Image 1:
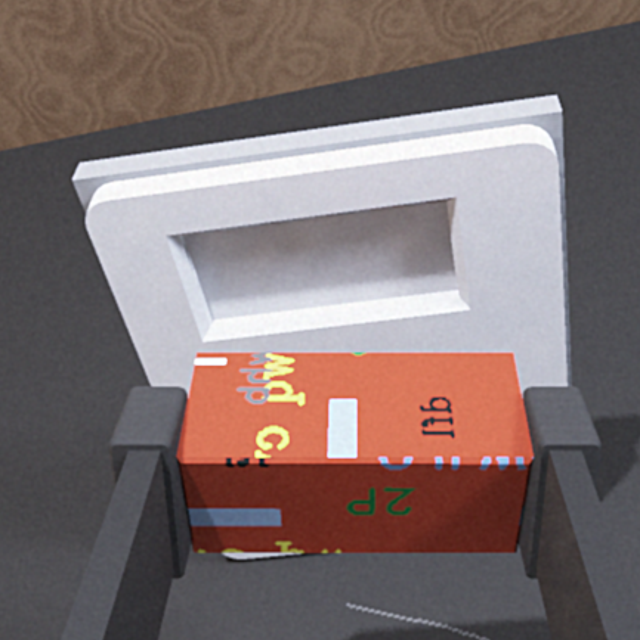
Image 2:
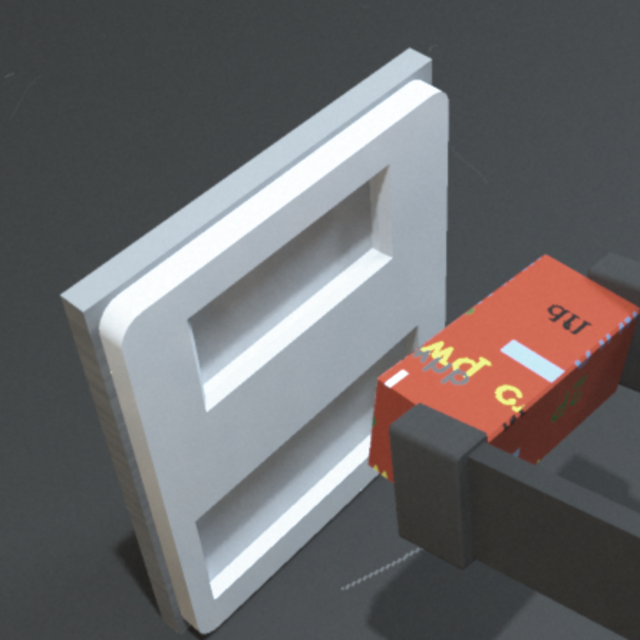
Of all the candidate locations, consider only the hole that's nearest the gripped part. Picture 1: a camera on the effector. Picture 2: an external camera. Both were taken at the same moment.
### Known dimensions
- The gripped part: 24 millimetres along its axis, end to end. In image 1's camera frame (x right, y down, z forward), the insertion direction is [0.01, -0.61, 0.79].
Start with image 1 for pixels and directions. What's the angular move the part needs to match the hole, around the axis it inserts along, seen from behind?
9.3 degrees counterclockwise
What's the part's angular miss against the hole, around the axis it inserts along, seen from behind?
9.3 degrees clockwise
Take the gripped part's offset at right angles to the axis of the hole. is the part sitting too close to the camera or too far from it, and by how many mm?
too close to the camera, 1 mm
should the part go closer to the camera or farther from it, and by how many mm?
farther from the camera, 1 mm
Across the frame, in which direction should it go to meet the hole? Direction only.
left
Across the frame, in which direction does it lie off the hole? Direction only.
right
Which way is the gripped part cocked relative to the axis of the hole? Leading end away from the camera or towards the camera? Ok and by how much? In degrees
Towards, 0.4 degrees
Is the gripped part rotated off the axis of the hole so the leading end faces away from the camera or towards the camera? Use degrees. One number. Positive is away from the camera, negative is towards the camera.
-0.4
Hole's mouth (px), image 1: (322, 273)
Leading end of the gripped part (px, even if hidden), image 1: (355, 398)
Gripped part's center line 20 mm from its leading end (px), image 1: (355, 491)
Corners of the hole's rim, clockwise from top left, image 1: (178, 242), (447, 206), (459, 302), (209, 333)
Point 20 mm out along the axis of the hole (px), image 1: (318, 339)
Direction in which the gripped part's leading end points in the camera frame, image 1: [0.00, -0.62, 0.79]
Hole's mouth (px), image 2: (299, 285)
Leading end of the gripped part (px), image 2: (457, 354)
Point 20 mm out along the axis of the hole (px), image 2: (372, 333)
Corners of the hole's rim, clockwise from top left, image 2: (196, 320), (383, 175), (386, 256), (212, 399)
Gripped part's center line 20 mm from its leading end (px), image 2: (540, 407)
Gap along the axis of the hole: 36 mm
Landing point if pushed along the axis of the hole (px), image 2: (322, 268)
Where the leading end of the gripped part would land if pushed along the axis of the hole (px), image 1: (356, 270)
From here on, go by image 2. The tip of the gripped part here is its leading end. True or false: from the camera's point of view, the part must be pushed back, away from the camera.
False
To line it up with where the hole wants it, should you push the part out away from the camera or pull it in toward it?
Pull in
